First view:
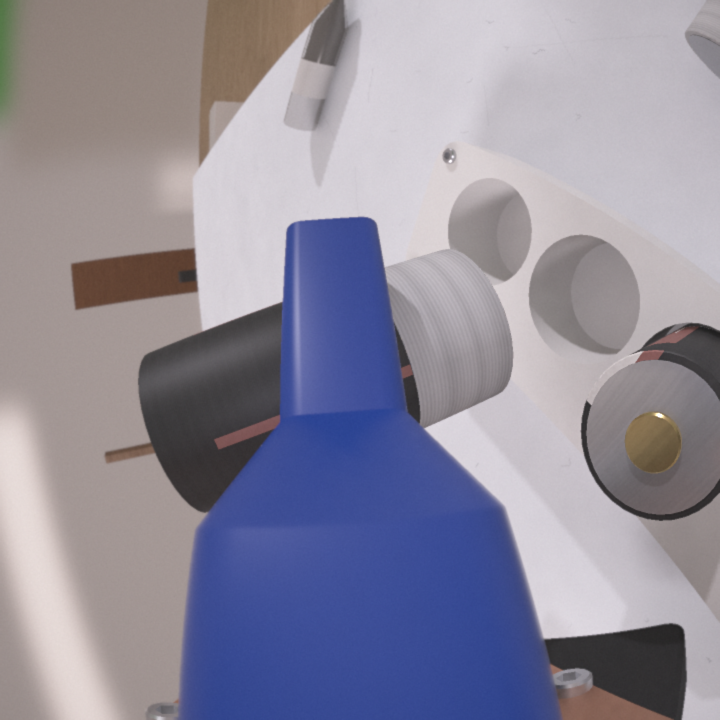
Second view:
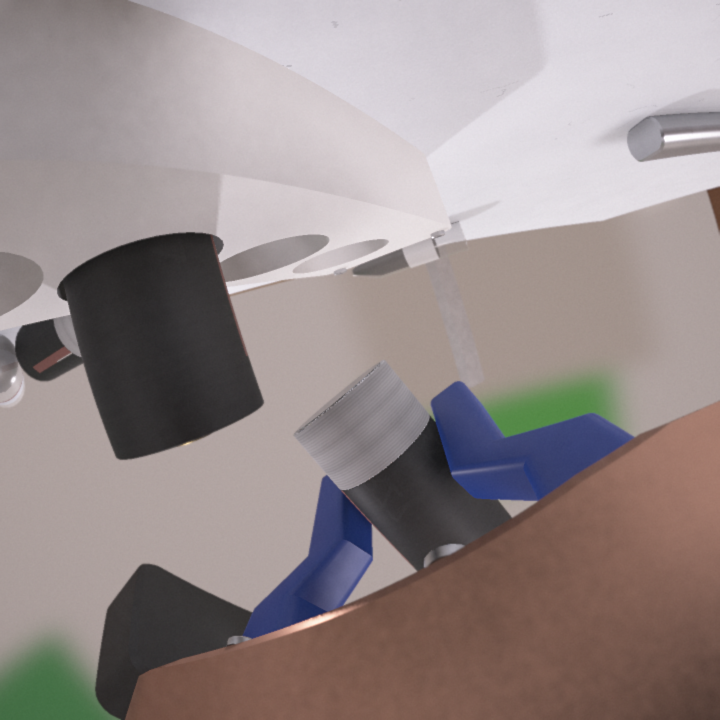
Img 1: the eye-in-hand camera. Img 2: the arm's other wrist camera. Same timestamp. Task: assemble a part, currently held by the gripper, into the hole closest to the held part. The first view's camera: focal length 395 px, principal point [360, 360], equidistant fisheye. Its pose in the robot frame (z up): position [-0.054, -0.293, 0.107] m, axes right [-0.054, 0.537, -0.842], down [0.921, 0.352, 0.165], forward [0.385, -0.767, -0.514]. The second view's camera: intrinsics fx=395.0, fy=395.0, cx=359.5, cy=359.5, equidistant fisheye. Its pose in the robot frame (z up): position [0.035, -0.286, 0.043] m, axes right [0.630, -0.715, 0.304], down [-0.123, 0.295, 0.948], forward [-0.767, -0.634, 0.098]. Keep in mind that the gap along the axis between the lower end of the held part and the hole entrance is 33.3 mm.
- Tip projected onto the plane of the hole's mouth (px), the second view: [291, 251]

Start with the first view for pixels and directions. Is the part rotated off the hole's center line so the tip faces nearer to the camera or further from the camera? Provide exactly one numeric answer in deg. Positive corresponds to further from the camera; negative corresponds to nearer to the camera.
-20

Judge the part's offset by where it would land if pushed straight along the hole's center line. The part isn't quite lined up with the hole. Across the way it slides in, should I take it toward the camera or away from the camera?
toward

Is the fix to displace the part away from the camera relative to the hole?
No

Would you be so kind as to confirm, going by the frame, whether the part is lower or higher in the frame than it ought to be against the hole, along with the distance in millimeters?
Lower, 1.5 mm

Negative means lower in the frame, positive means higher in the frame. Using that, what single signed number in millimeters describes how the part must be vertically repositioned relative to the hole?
+1.5 mm
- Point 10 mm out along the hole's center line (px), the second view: [280, 302]
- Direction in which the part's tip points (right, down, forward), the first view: [0.92, -0.35, 0.18]
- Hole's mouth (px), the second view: [267, 260]
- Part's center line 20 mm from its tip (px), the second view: [395, 464]
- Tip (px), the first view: [467, 323]

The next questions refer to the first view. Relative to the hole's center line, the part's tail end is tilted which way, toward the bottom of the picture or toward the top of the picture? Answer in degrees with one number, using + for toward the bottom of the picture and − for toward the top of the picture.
11

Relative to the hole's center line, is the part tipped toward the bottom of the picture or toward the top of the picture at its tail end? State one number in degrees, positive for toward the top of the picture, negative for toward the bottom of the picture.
-11
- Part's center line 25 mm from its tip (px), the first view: [327, 376]
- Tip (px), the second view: [337, 396]
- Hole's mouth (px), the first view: [580, 299]
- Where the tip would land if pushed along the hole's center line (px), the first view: [561, 308]

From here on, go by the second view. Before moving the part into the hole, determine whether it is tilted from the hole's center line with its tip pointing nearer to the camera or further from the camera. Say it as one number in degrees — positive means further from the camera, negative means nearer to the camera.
8

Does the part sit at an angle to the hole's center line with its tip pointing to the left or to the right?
Left
